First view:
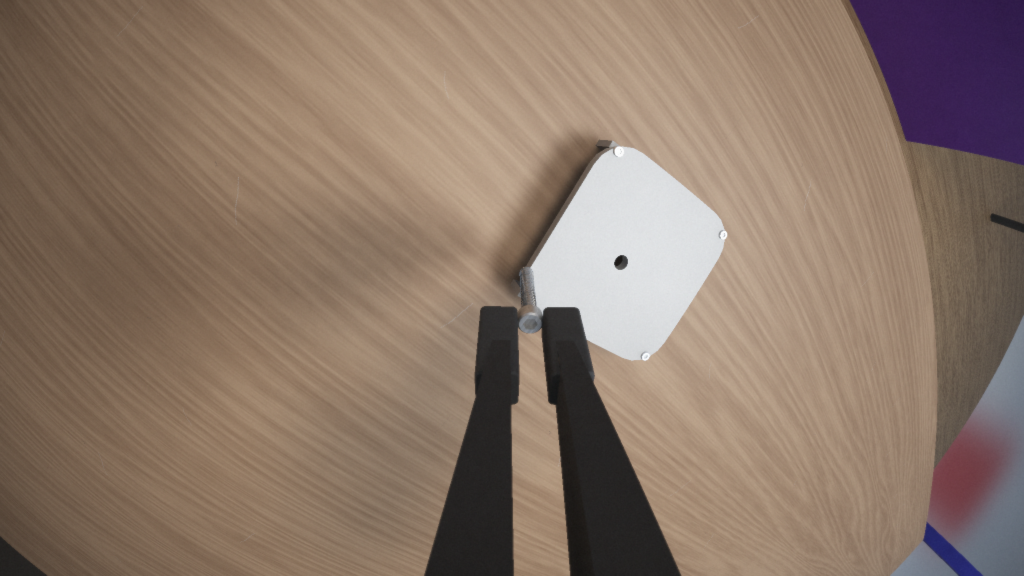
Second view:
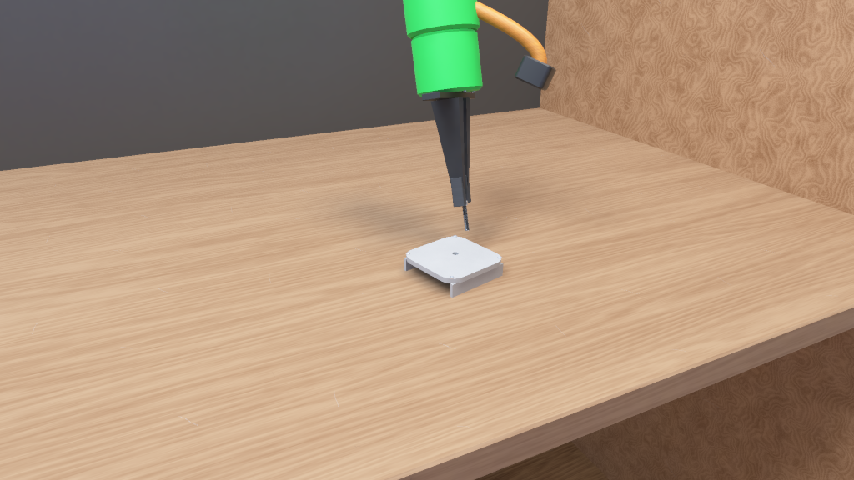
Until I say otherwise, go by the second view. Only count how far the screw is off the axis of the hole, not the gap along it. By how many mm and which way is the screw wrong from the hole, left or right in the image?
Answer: 11 mm right
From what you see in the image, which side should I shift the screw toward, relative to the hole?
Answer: The left
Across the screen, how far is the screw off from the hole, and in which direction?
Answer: 11 mm to the right
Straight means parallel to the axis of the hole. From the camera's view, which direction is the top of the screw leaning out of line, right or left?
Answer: Left
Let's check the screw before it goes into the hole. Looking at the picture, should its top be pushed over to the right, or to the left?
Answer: Right
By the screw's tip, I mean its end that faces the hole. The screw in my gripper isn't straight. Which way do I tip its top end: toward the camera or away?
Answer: Toward the camera.
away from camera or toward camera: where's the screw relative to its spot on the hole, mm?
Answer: away from camera, 40 mm
